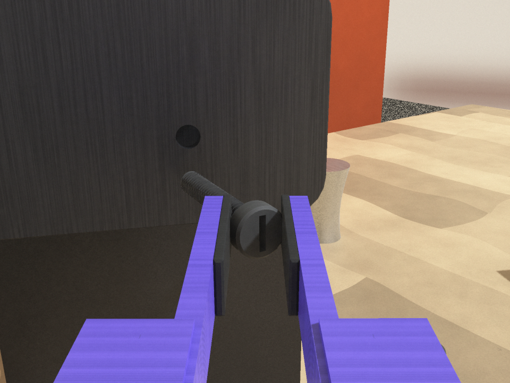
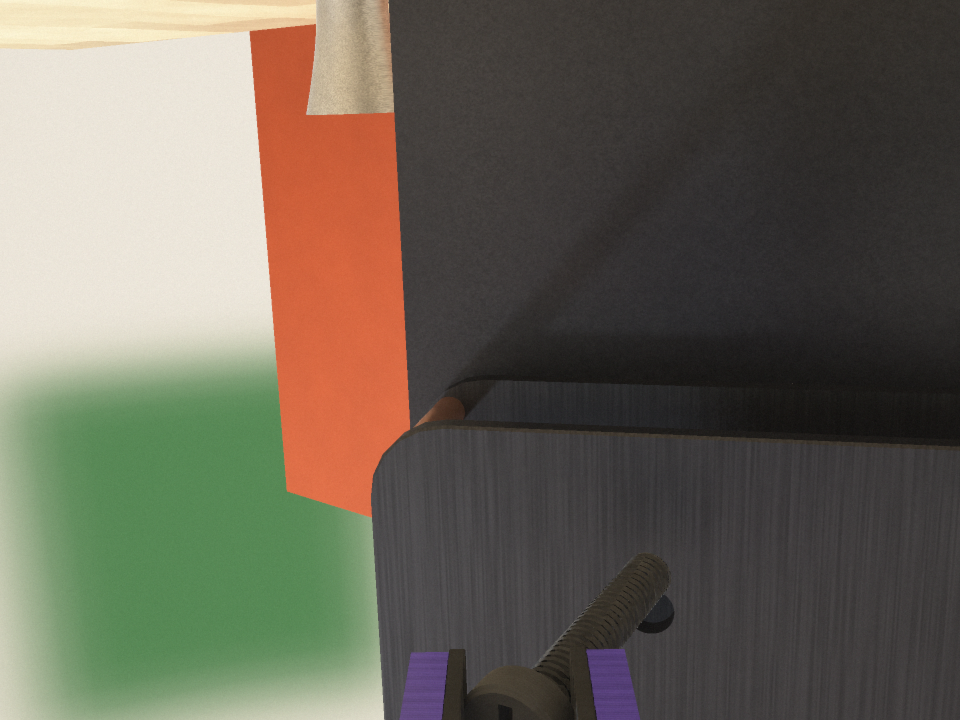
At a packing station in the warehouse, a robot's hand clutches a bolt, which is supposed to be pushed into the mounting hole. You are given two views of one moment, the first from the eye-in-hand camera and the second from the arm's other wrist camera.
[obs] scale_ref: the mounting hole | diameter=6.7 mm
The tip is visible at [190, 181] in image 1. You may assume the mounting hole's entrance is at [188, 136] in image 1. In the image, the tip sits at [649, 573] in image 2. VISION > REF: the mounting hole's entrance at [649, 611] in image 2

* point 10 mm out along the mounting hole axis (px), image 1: [192, 146]
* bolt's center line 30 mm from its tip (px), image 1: [241, 218]
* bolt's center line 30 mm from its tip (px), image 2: [548, 692]
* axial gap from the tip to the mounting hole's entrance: 8.7 mm
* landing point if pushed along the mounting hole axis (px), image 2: [654, 545]
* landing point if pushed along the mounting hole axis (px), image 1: [187, 172]
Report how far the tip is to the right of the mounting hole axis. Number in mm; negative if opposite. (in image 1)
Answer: -3.5
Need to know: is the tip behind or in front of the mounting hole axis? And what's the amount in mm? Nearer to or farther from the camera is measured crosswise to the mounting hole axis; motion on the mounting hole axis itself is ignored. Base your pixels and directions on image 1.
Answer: behind, 9.2 mm
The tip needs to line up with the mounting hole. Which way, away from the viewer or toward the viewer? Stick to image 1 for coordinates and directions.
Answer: toward
